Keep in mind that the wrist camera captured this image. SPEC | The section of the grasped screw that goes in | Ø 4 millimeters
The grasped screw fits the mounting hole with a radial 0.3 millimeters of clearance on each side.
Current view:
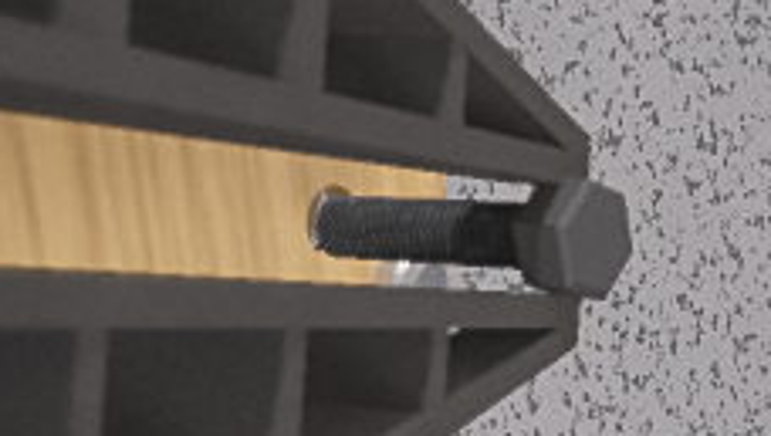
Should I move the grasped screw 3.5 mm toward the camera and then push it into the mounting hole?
No. That move goes the wrong way. Swing the grasped screw's back end 4 deg down in the image, pivoting on its tip. Shift the grasped screw 3.5 mm away from the camera. Then guide it straight in.
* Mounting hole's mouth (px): [331, 219]
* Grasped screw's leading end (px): [335, 226]
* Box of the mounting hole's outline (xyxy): [306, 184, 356, 255]
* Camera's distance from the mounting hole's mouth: 15.2 cm
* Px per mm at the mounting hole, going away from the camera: 11.1
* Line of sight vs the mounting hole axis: 46 deg
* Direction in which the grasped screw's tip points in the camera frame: [-0.78, -0.04, 0.63]
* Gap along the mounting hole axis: 3.9 mm
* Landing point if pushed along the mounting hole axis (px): [291, 219]
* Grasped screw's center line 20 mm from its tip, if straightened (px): [589, 266]
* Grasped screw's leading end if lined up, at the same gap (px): [375, 226]
